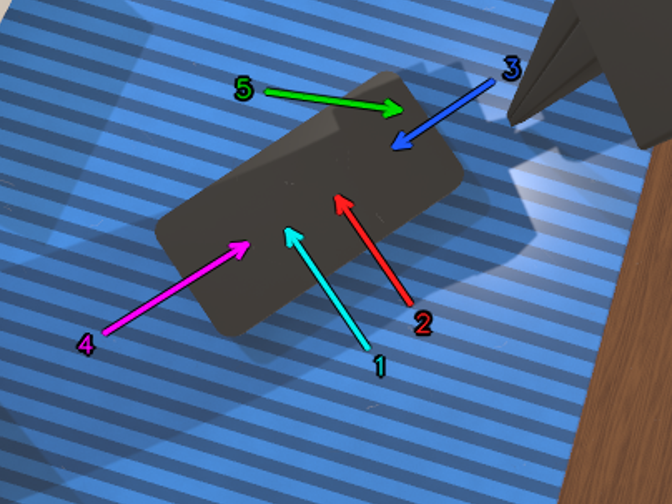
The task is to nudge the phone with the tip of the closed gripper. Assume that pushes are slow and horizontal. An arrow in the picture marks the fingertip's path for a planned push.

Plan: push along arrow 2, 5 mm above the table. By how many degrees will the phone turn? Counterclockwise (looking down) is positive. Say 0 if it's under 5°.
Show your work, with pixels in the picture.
The push goes from (410, 303) to (337, 197).
In the picture, it goes mostly up.
The center of mass is at (310, 203).
The push's line passes right of the center of mass.
Pushing up, right of the center of mass, turns it counterclockwise.
Answer: 15
